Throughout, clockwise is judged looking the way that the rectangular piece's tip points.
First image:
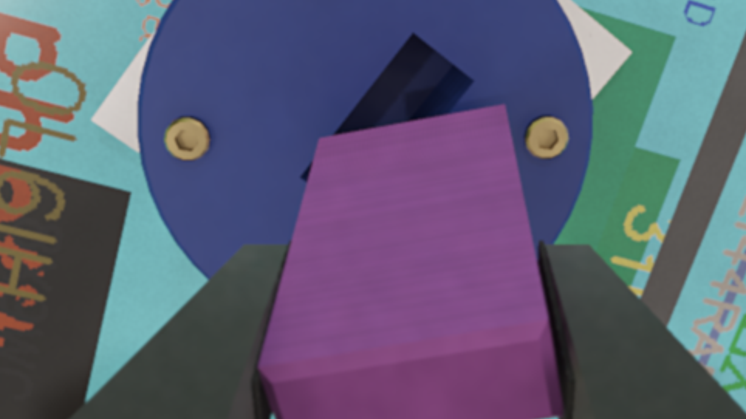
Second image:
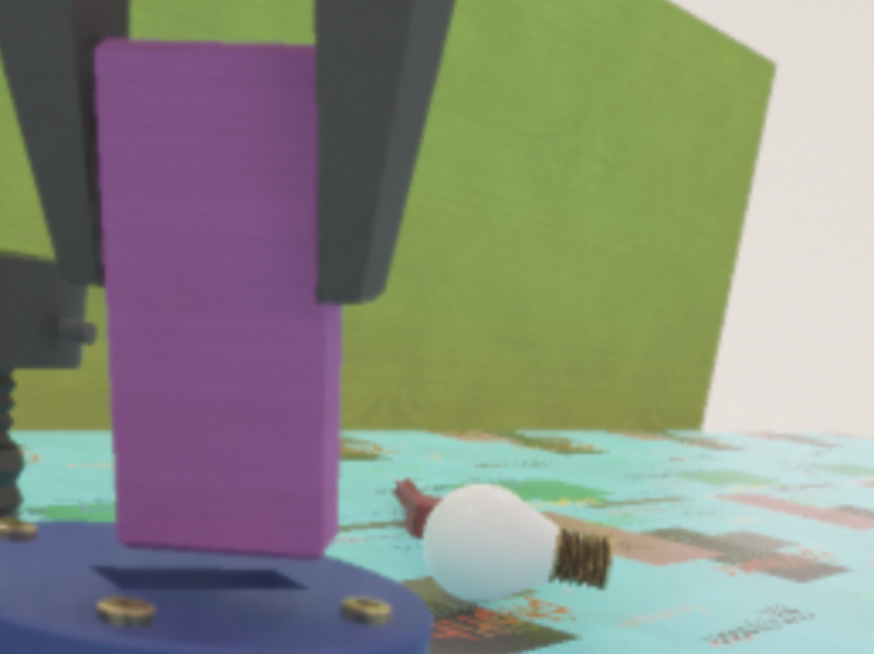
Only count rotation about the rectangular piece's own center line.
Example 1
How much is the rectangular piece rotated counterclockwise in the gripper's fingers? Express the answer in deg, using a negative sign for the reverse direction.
+11
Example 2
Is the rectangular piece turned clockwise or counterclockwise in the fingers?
Counterclockwise
